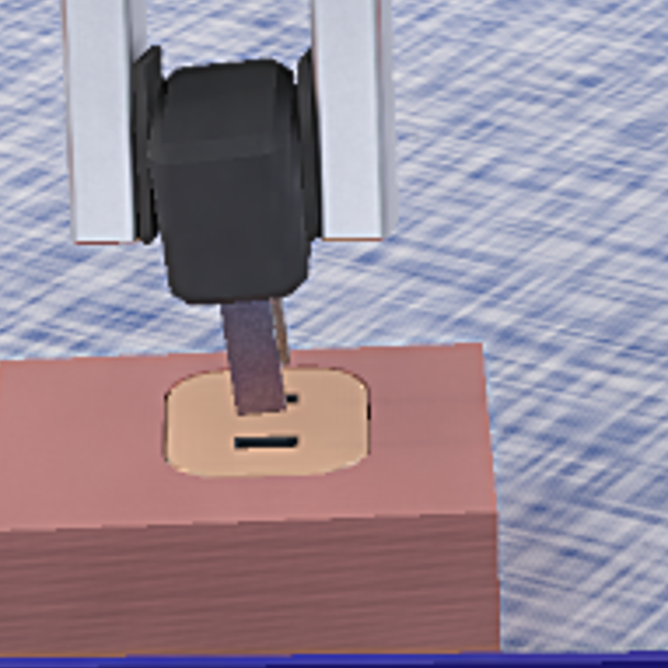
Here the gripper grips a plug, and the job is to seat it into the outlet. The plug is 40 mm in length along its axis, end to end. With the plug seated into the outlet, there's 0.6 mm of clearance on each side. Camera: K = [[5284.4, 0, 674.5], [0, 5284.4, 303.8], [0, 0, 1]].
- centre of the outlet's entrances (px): (266, 420)
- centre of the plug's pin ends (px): (264, 388)
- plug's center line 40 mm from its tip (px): (220, 102)
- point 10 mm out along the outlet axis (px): (263, 349)
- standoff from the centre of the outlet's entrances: 5 mm
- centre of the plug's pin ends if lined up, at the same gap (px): (265, 382)
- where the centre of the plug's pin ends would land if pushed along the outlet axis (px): (266, 427)
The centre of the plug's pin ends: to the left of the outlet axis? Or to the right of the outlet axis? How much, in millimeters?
0 mm
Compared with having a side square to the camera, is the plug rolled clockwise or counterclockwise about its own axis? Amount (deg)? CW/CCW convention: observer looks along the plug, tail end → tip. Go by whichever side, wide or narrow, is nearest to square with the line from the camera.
clockwise, 7°
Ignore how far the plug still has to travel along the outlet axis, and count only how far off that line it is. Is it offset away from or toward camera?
Toward
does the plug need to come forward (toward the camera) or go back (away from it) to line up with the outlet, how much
back, 2 mm
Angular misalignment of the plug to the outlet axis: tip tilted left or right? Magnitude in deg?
right, 6°
